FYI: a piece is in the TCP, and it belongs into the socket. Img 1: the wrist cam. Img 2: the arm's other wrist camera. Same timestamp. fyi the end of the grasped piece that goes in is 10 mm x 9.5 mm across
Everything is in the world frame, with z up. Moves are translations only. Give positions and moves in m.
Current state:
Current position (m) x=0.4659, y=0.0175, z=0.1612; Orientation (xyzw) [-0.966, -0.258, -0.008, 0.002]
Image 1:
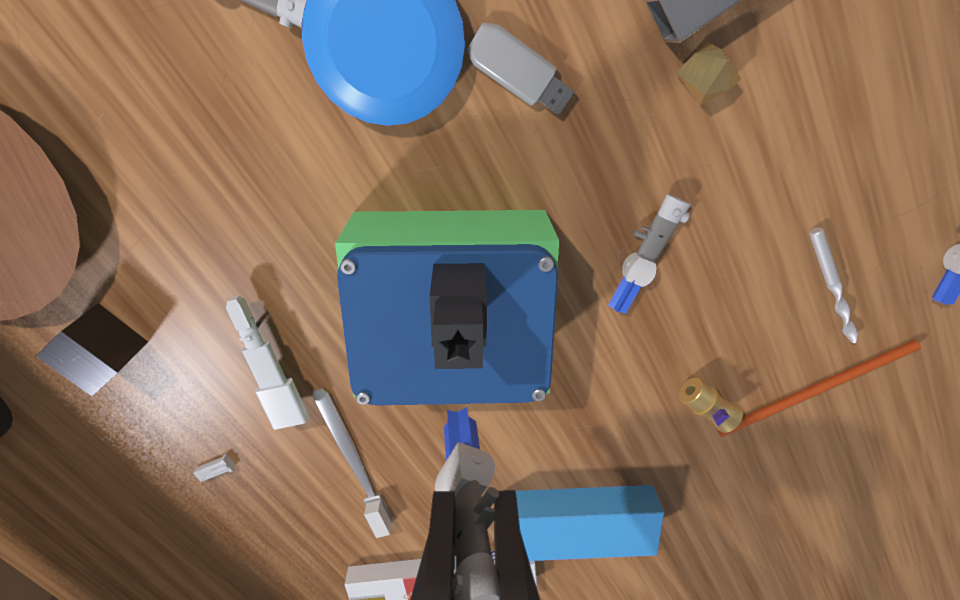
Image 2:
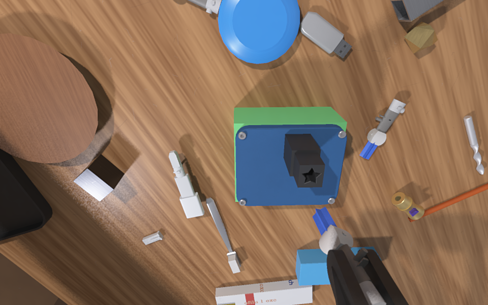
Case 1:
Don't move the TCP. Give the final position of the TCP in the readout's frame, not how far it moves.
x=0.4659, y=0.0175, z=0.1612
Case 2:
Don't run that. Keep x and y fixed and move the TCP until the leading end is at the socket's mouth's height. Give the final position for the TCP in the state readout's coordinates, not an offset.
x=0.4659, y=0.0175, z=0.1354
